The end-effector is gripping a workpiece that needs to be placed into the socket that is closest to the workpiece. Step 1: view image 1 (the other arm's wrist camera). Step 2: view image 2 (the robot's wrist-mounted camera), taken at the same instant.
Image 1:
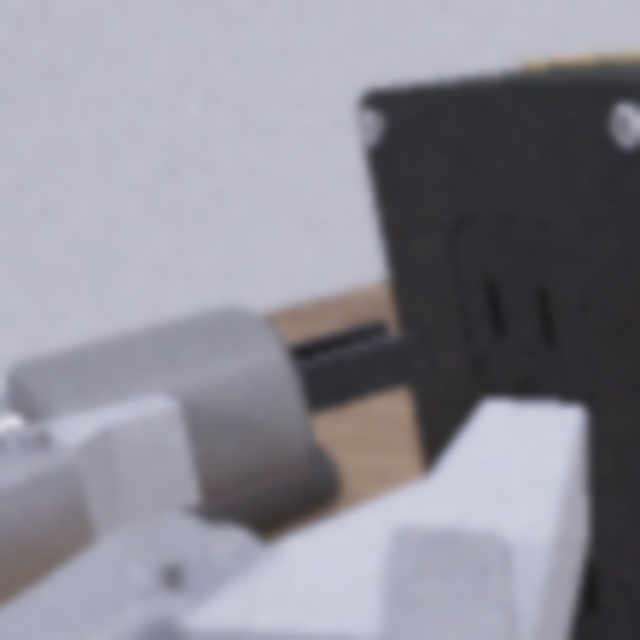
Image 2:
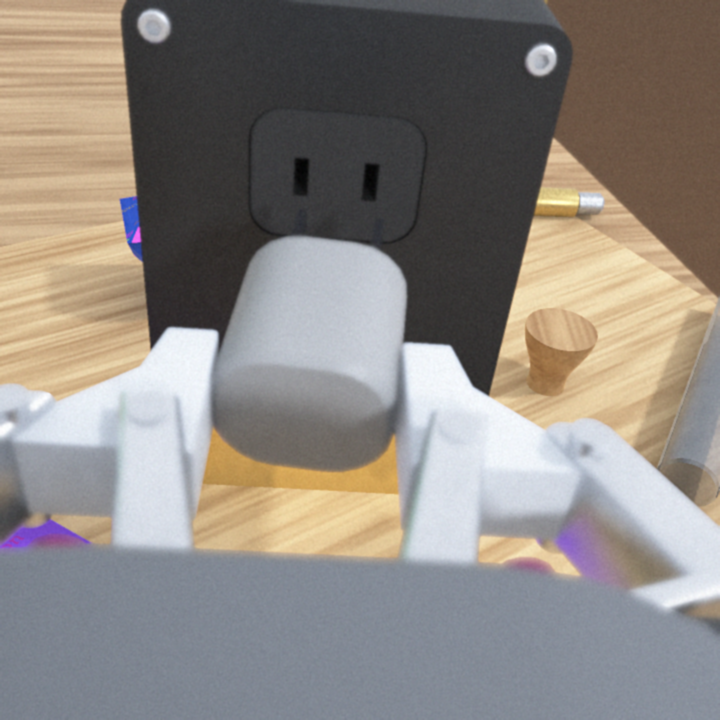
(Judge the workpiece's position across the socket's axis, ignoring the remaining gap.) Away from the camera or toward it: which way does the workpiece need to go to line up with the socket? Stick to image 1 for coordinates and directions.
away
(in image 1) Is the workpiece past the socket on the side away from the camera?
No
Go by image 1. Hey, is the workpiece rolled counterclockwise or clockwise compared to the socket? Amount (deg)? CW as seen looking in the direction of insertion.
0°
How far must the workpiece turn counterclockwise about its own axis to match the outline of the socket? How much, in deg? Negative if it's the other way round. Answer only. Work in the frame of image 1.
0
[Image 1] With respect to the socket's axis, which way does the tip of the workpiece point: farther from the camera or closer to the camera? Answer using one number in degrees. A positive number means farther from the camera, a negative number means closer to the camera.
-6
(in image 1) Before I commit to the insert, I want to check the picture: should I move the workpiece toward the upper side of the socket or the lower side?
Move it toward the upper side in the picture.
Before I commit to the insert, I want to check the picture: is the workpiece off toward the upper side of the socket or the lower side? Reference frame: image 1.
It's off toward the lower side in the picture.
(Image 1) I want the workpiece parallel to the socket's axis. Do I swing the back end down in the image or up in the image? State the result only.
Up
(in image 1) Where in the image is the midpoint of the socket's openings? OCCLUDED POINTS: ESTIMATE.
[520, 313]
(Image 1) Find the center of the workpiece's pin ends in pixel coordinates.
[410, 346]
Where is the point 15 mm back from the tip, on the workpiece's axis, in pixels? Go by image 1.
[296, 380]
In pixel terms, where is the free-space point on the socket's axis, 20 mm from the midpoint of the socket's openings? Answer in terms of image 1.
[384, 347]
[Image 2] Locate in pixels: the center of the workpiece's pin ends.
[339, 228]
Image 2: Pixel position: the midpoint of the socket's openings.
[335, 179]
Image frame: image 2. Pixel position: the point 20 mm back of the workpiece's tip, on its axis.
[324, 302]
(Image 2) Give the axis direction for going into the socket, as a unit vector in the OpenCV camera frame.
[-0.01, -0.62, 0.78]
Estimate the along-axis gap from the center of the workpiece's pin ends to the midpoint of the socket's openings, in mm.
16.9
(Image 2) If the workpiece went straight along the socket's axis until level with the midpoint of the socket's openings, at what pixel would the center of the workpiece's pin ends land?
[340, 182]
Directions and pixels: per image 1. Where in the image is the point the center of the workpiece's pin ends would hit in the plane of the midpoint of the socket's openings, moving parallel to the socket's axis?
[524, 317]
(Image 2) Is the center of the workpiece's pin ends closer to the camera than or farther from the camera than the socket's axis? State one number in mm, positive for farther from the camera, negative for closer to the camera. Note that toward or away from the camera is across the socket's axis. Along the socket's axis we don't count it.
0.5
